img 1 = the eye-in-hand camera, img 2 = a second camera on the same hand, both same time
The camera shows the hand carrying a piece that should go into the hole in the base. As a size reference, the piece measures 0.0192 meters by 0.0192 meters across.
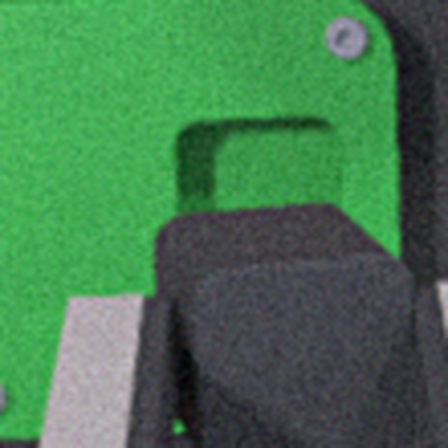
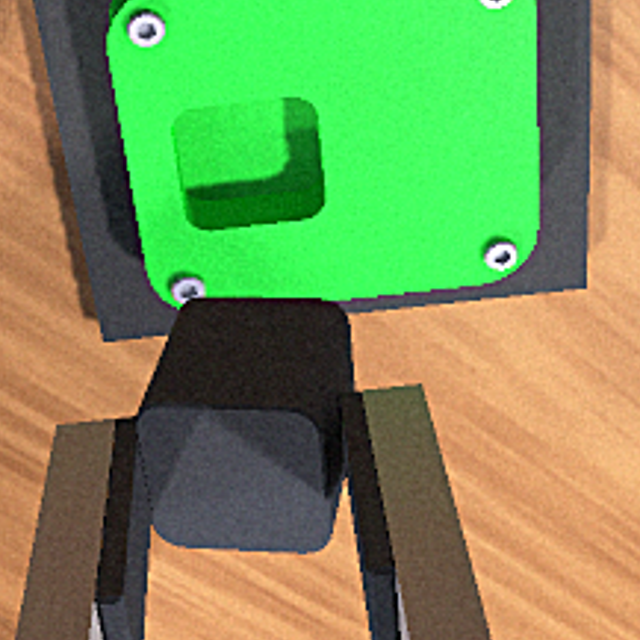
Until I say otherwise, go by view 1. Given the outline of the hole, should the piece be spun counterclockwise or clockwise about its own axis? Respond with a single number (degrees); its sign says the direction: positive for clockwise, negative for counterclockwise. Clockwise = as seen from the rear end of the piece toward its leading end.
0
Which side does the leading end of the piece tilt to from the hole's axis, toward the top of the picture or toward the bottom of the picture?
Up
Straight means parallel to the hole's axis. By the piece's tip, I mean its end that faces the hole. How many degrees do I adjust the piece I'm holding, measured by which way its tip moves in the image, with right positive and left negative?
13°
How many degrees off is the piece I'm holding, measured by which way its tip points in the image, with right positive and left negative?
-13°
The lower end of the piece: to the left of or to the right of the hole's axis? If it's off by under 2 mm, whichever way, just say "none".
none
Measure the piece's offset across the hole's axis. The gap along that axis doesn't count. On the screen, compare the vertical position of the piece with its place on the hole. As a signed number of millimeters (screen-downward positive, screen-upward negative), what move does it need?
-1.9 mm
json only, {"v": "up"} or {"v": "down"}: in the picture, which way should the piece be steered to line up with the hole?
{"v": "up"}
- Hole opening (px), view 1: (258, 200)
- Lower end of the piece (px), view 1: (255, 305)
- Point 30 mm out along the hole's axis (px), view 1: (256, 250)
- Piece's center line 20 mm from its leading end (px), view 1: (307, 371)
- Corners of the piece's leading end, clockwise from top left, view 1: (149, 215), (351, 197), (354, 389), (160, 411)
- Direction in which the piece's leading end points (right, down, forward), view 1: [-0.23, -0.28, 0.93]
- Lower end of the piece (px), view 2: (269, 368)
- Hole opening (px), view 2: (250, 165)
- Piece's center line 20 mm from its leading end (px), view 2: (233, 481)
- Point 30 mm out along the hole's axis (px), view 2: (262, 293)
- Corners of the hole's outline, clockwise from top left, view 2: (167, 111), (316, 93), (328, 217), (187, 233)
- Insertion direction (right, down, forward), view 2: [-0.04, -0.65, 0.76]
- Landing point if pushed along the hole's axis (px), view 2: (248, 153)
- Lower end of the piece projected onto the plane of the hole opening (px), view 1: (259, 216)
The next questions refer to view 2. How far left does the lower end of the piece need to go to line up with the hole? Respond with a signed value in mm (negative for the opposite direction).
0.0
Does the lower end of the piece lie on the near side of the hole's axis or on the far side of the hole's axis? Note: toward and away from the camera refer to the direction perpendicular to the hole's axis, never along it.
Near side
